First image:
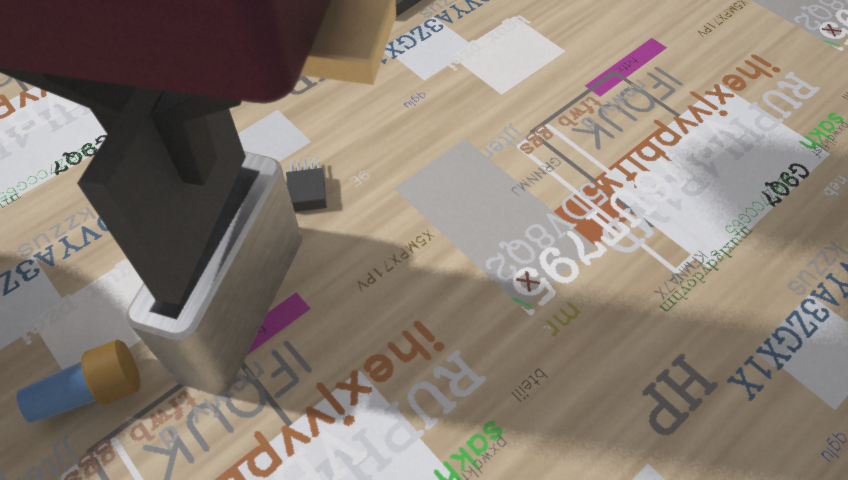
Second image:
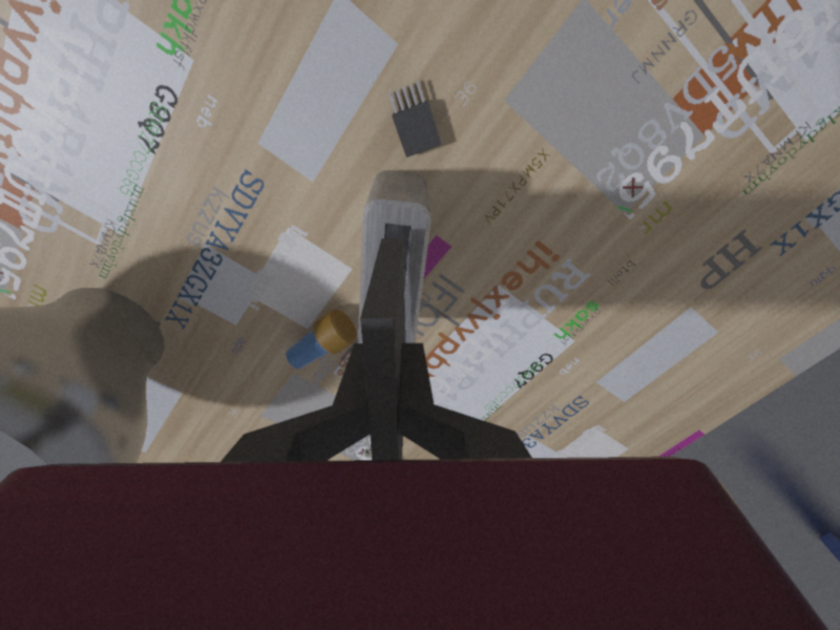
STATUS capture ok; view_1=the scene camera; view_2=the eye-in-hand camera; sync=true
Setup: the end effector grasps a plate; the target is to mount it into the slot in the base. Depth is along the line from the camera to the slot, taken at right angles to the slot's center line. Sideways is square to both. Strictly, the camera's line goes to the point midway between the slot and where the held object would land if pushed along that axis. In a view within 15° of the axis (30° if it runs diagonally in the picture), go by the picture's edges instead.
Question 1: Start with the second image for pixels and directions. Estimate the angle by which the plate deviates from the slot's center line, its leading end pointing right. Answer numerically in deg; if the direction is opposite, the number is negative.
1

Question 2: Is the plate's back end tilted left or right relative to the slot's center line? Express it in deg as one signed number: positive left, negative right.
1

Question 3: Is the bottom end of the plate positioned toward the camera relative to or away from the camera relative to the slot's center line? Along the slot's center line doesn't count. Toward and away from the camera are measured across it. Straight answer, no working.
Away

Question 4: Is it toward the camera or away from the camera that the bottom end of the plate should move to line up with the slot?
Toward

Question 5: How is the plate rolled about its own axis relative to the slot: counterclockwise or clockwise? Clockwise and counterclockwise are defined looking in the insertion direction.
Counterclockwise

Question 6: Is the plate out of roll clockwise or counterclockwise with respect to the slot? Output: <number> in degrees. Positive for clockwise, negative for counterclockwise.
-6

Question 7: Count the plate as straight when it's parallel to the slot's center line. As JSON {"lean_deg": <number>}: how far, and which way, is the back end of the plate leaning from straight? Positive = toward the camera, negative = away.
{"lean_deg": 2}

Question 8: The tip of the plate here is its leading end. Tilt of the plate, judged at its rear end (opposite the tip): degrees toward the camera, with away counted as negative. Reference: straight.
2°

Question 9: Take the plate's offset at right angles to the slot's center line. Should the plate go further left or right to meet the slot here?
left
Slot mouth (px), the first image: [208, 236]
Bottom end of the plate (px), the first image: [204, 223]
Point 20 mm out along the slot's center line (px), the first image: [188, 195]
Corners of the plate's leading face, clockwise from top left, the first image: [225, 154], [246, 157], [178, 304], [155, 300]
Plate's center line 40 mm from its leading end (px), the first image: [156, 123]
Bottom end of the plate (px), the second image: [395, 314]
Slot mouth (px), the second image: [392, 300]
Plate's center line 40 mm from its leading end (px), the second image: [385, 394]
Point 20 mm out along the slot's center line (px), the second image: [389, 332]
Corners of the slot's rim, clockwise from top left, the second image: [385, 223], [411, 226], [397, 363], [375, 361]
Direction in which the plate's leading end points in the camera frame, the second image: [0.00, -0.49, 0.87]
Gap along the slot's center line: 8 mm
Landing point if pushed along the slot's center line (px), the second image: [396, 302]
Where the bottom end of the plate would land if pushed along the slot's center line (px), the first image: [211, 239]

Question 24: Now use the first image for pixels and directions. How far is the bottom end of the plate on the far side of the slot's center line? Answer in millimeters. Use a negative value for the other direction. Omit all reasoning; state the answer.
-2

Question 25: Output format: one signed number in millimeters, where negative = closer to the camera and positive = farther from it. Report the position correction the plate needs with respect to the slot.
2
